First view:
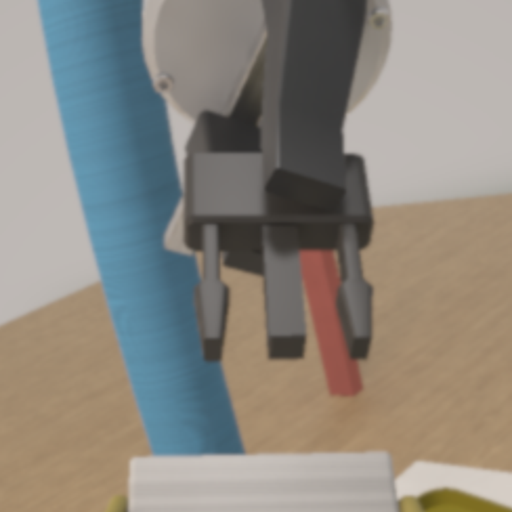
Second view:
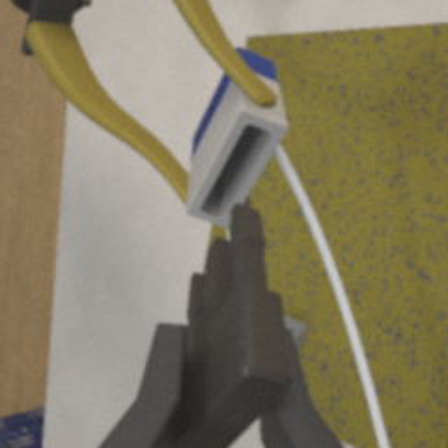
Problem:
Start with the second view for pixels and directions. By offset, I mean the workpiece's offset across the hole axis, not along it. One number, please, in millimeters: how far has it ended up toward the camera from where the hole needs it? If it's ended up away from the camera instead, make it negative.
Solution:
-5.1 mm
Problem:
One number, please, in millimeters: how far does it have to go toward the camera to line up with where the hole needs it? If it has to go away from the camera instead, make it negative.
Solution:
+5.1 mm
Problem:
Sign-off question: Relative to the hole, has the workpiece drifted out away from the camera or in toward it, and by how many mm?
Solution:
Out away from the camera, 5.1 mm
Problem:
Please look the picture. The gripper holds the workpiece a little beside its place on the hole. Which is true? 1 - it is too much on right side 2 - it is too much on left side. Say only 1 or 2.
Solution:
2
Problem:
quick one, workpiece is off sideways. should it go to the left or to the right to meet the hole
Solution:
to the right
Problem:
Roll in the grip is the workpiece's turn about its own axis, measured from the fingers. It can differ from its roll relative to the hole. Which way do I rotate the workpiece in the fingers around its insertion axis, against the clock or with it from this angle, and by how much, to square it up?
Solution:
Against the clock, 21°
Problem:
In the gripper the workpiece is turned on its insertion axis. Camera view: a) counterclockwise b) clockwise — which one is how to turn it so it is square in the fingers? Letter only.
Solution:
a
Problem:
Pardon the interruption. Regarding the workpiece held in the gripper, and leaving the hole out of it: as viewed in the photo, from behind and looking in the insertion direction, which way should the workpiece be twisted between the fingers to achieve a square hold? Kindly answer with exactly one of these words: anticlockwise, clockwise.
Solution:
anticlockwise
